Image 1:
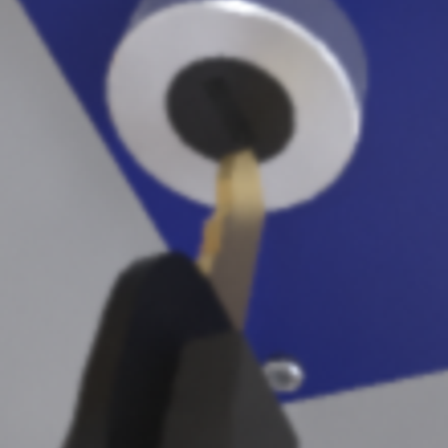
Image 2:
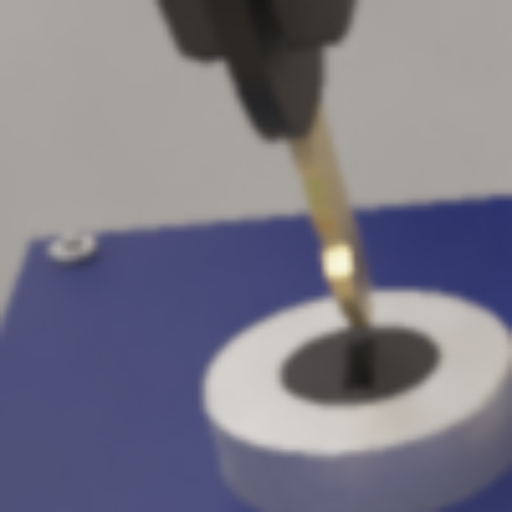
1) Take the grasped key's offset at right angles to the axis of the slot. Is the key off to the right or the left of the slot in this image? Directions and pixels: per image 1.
The right
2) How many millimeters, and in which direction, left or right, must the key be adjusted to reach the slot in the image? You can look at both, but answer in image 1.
3.1 mm, left
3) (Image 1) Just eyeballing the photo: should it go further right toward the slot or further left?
It should go further left.
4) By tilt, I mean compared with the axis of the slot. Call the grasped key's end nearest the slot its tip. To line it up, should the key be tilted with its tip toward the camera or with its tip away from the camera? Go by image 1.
Tilt it 3° with its tip toward the camera.
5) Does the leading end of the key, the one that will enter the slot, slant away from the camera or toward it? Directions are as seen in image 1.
away
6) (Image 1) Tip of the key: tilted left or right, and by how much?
Left by 3°
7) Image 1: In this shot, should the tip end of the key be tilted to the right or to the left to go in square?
It should be tilted to the right.
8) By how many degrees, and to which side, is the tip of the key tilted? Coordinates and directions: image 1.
3° to the left
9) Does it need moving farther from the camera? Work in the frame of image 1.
No.
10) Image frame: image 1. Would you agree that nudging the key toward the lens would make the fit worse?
No
